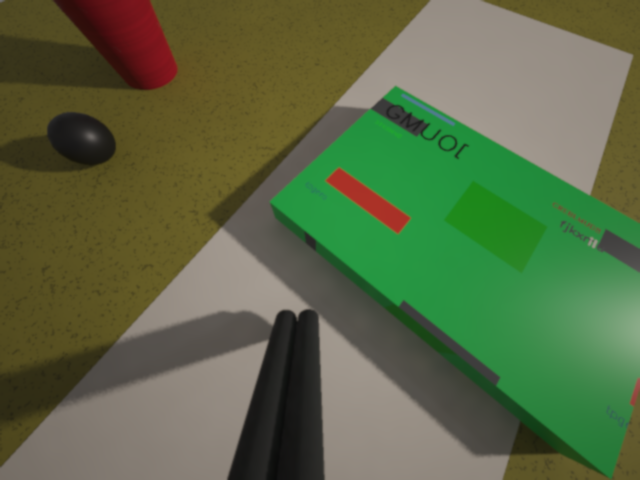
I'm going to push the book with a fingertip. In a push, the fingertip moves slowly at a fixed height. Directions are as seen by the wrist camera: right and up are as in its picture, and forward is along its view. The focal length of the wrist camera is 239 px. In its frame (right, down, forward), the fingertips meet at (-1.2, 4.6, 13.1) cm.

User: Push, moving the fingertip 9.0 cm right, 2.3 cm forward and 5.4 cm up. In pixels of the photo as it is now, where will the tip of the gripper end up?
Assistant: (441, 226)

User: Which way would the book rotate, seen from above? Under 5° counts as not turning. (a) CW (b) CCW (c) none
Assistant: a
